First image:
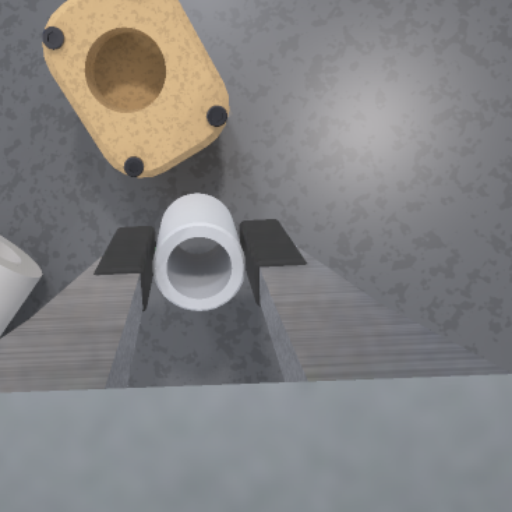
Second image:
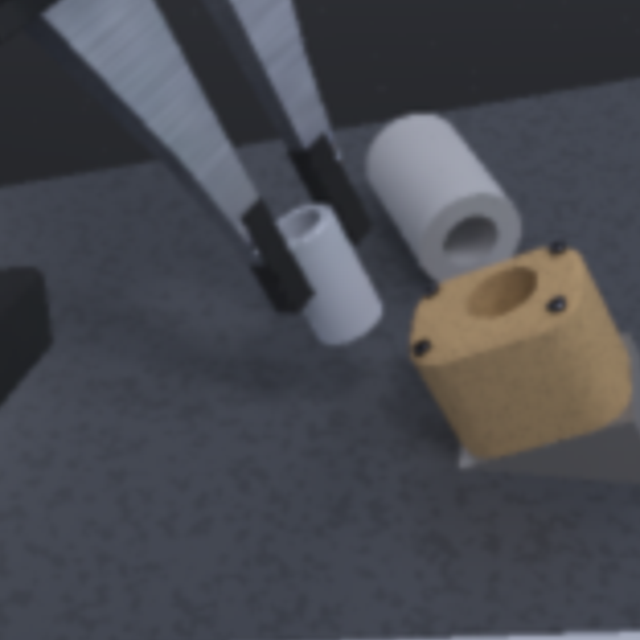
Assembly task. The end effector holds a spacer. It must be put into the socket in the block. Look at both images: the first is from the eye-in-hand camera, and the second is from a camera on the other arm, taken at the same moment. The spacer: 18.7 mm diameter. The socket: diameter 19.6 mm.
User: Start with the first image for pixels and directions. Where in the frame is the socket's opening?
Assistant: (125, 71)
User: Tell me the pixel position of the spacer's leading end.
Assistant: (197, 229)
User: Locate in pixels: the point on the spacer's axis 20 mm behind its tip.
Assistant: (198, 251)
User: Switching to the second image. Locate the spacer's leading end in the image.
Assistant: (350, 321)
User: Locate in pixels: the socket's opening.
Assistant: (501, 292)
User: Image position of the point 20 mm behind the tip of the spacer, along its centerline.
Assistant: (317, 261)
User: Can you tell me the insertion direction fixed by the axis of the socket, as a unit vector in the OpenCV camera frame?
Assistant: [0.46, 0.75, 0.48]
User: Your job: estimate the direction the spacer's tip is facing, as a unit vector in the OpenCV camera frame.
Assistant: [0.42, 0.77, 0.48]
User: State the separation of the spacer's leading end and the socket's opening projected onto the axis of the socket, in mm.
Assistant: 3.1
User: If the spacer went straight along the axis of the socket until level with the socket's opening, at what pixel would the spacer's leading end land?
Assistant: (355, 329)
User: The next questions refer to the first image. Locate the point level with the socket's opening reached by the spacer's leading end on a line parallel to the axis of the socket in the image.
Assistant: (196, 226)
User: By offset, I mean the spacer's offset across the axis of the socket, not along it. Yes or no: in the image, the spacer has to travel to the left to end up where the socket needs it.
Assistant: Yes
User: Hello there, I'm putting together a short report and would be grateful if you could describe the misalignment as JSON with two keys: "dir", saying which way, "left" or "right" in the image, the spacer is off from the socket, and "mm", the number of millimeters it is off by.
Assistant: {"dir": "right", "mm": 17.8}
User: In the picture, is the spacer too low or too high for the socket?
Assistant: It's too low in the picture.
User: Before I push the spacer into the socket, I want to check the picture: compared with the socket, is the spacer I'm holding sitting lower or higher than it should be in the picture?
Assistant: lower
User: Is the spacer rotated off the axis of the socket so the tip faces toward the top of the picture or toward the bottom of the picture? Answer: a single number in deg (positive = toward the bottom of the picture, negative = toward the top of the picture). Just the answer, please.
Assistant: 1.5
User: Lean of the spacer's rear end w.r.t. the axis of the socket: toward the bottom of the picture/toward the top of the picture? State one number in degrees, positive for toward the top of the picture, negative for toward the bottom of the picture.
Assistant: 1.5
